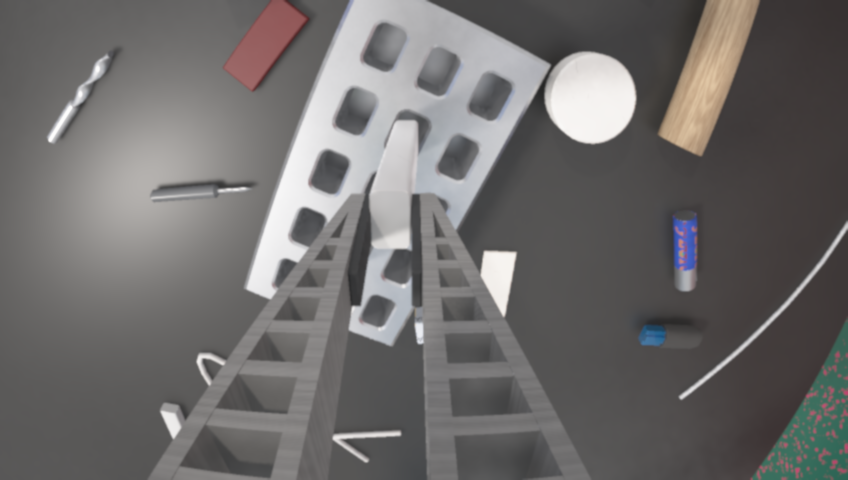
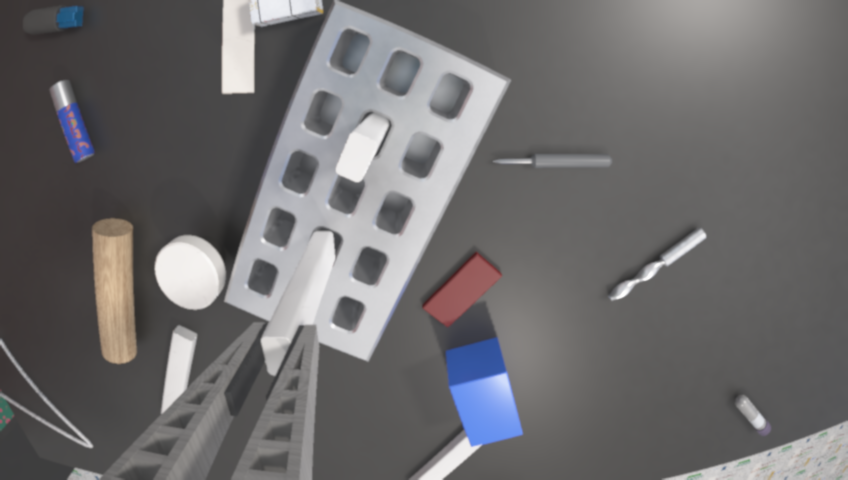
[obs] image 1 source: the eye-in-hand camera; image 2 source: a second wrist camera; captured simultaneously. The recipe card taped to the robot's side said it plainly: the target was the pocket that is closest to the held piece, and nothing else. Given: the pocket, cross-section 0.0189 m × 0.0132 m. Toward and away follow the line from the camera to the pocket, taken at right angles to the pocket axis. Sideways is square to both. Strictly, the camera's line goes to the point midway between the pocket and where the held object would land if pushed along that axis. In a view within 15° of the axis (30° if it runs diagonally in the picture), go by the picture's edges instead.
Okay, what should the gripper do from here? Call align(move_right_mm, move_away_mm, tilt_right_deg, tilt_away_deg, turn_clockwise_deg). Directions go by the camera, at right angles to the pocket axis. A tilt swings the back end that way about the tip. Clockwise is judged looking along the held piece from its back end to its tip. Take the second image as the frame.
align(0.1, 1.2, -1, -1, 25)
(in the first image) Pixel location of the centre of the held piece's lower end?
[406, 138]
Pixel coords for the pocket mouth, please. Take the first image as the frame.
[407, 135]
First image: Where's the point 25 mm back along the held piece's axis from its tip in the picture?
[403, 154]
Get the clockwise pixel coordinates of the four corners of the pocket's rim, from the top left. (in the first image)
[402, 108], [431, 122], [412, 161], [383, 148]
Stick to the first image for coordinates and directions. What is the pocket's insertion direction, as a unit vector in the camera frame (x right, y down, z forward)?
[-0.01, -0.46, 0.89]
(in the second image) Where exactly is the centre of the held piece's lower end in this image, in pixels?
[324, 246]
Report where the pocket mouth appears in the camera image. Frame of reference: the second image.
[323, 248]
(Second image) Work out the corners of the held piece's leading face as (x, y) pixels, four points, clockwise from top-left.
[312, 231], [332, 231], [335, 261], [315, 261]
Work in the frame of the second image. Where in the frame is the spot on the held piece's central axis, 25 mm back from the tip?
[314, 270]
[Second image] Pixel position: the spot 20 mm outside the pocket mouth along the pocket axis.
[314, 265]
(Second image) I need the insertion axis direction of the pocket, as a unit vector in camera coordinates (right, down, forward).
[-0.01, -0.37, 0.93]
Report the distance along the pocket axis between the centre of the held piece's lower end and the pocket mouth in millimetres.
0.4 mm
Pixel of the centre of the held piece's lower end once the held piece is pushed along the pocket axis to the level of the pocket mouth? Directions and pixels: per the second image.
[324, 246]
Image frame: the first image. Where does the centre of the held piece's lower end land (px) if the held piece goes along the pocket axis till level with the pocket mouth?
[406, 138]
